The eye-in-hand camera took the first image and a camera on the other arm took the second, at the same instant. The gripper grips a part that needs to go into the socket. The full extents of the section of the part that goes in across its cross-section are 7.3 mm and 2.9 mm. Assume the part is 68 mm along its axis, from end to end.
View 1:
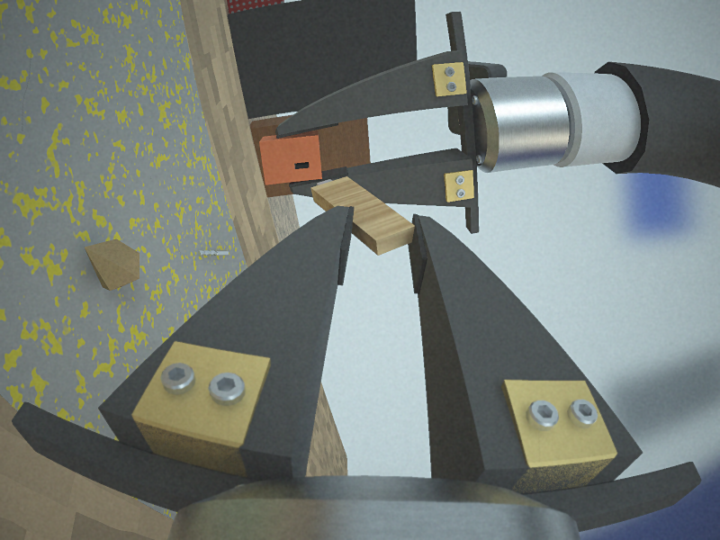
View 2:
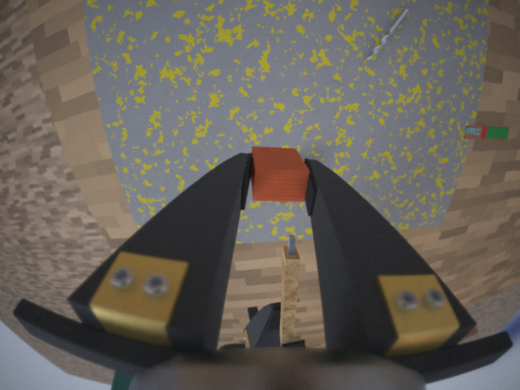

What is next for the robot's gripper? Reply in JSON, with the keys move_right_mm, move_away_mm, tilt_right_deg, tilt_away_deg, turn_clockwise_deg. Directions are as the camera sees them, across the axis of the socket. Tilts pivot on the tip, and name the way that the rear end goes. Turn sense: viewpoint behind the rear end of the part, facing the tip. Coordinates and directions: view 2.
{"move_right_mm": -7.6, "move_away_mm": 9.4, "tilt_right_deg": -6, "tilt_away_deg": 19, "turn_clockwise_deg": 6}

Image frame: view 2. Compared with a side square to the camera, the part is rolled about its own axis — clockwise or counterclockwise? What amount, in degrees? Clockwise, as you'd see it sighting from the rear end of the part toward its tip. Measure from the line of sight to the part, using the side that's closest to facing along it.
Can't tell exactly from this view: probably between 12 degrees clockwise and 21 degrees counterclockwise. A closer look or another angle would help.

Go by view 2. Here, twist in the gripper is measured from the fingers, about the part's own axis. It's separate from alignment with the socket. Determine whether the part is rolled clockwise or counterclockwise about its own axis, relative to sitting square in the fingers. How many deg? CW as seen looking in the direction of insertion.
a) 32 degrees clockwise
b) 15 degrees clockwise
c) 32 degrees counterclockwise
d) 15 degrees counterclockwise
d
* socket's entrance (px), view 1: (301, 165)
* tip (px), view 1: (323, 183)
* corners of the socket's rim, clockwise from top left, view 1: (294, 163), (308, 161), (309, 167), (294, 169)
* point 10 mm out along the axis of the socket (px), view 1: (301, 170)
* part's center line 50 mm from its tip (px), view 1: (372, 221)
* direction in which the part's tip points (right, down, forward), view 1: [-0.45, -0.48, 0.75]
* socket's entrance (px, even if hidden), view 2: (283, 191)
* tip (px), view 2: (291, 236)
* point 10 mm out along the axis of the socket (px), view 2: (281, 208)
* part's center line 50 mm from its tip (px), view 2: (287, 317)
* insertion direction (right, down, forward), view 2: [0.07, -0.88, -0.47]
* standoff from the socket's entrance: 20.0 mm
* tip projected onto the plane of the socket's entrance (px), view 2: (297, 202)
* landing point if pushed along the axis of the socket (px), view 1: (322, 172)
